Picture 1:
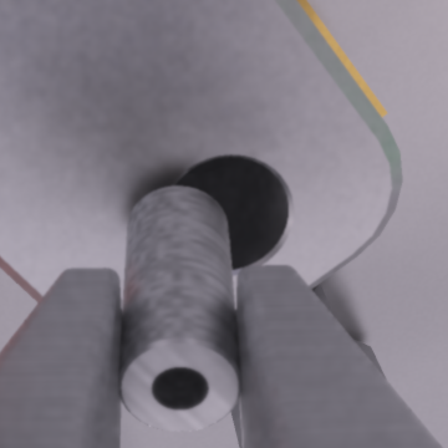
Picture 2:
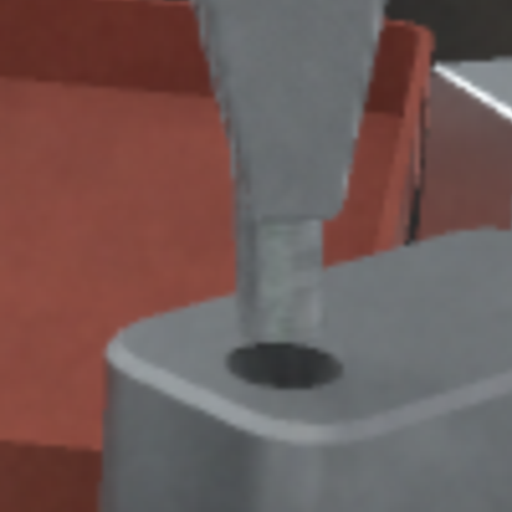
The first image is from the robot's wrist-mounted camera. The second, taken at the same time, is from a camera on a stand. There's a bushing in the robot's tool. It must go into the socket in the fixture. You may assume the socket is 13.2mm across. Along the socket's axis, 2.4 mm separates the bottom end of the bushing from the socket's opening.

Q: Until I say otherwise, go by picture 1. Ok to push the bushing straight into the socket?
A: Not yet. Tilt the bushing's back end 6° to the right and 3° toward the viewer, pivoting on its leading end. Move the bushing 5.3 mm to the right and 1.4 mm away from the viewer. Then slide it straight in.
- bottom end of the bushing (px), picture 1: (177,230)
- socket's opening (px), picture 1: (227,217)
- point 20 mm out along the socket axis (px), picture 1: (259,319)
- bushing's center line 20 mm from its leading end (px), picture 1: (179,354)
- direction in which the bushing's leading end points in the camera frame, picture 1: [-0.02, -0.61, 0.79]
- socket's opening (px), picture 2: (283,365)
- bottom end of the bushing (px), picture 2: (281,329)
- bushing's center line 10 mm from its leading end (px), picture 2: (278,246)
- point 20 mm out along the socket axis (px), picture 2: (294,202)
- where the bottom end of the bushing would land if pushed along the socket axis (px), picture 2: (279,348)
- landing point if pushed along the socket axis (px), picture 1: (175,219)
